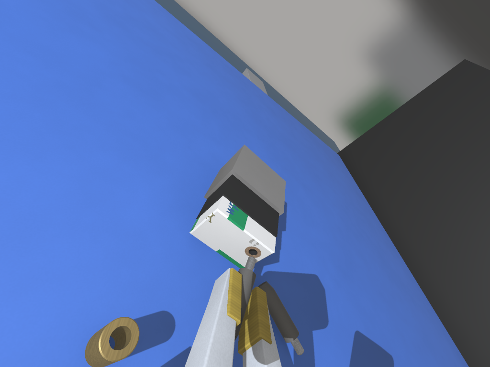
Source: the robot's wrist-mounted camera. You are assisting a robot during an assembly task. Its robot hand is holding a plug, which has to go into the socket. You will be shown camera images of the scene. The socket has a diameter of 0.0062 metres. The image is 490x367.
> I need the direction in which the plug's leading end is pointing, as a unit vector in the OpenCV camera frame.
[0.32, -0.61, 0.73]
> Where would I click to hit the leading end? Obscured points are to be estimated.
(252, 258)
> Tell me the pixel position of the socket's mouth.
(253, 252)
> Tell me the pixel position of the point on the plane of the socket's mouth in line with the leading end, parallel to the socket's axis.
(253, 253)
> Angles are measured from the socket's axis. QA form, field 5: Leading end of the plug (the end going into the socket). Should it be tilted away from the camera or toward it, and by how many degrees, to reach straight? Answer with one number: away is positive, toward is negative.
7°
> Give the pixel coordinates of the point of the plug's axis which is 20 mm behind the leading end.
(242, 287)
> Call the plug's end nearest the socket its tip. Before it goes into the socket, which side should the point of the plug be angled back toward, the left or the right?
It should be angled back toward the left.
